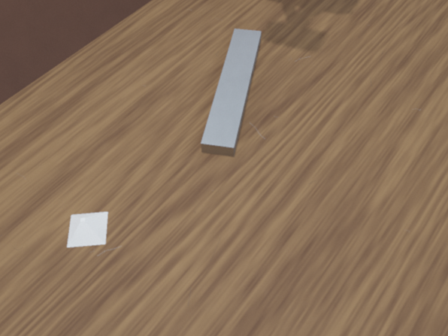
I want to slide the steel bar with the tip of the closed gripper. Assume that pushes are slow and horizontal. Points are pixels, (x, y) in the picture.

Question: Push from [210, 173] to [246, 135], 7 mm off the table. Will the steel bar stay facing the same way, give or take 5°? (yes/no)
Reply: no
